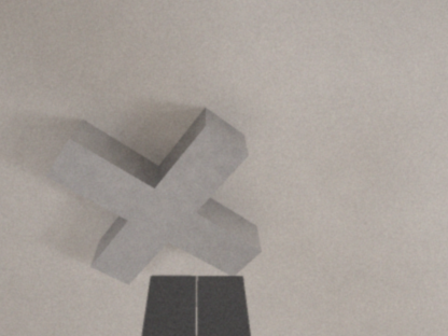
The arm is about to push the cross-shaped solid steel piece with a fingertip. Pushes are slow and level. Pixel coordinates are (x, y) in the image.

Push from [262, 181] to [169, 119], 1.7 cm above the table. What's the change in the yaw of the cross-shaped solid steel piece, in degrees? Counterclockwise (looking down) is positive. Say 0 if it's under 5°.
39
